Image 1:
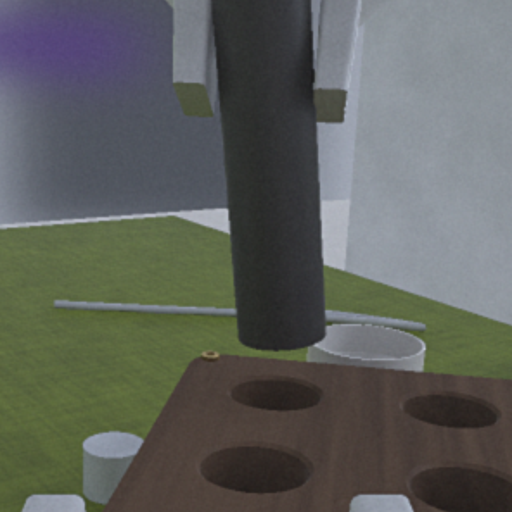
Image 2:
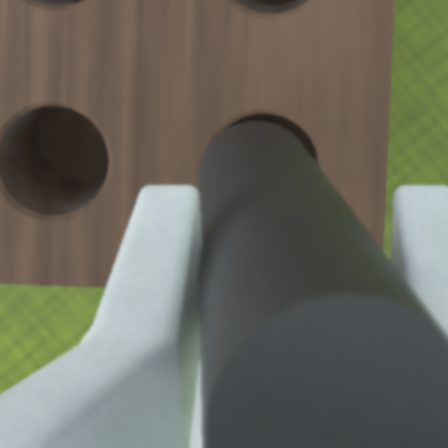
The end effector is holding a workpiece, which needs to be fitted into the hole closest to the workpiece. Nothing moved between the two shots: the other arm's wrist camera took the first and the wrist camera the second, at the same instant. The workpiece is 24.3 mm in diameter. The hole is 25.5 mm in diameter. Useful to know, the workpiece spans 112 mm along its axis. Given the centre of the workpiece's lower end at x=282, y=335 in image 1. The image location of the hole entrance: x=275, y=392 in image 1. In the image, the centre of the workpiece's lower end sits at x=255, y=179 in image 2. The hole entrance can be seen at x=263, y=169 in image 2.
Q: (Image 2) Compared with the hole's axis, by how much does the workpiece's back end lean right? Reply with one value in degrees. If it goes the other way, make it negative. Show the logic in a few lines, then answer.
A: Tip at x=255, y=179
50 mm back along its center line: x=277, y=243
If it were straight, that would be at x=240, y=262
The difference has a component of 37.0 px right
At about 6.53 px/mm, that's 37.0 / 6.53 = 5.7 mm
Its back end leans asin(5.7 / 50) = 7° that way, so its tip points left
Answer: 7
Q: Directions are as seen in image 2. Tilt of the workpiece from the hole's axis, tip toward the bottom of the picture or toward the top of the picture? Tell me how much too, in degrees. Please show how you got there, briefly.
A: Tip at x=255, y=179
50 mm back along its center line: x=277, y=243
If it were straight, that would be at x=240, y=262
The difference has a component of 18.0 px toward the top of the picture
At about 6.41 px/mm, that's 18.0 / 6.41 = 2.8 mm
Its back end leans asin(2.8 / 50) = 3° that way, so its tip points toward the bottom of the picture
Answer: 3° down
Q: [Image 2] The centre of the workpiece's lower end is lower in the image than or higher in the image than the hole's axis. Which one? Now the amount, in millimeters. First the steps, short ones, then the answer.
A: Tip at x=255, y=179, hole at x=263, y=169
Gap along the axis ≈ 17.8 mm
Pushed straight in, it lands at x=258, y=159
Its miss has a component of 10.1 px toward the top of the picture
Scale that way ≈ 4.33 px/mm
Offset = 10.1 / 4.33 = 2.3 mm
Answer: 2.3 mm higher
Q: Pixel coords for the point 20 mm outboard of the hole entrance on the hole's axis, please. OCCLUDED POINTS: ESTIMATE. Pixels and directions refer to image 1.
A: x=279, y=324
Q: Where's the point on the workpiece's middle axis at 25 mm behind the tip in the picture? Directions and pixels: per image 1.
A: x=276, y=247
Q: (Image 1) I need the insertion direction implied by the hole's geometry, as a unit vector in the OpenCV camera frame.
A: [-0.04, 0.96, 0.28]
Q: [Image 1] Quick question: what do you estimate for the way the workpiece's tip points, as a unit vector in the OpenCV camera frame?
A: [0.08, 0.94, 0.32]
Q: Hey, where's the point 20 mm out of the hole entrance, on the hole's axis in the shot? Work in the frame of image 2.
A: x=260, y=193
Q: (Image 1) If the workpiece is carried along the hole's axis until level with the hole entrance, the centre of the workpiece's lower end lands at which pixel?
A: x=278, y=395
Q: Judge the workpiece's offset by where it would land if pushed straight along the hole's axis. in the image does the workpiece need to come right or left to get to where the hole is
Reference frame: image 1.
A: left
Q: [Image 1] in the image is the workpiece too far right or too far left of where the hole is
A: too far right
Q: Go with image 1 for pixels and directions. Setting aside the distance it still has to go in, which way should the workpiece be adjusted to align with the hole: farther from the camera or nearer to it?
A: Farther
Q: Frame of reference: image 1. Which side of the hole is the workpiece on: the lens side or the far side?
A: the lens side
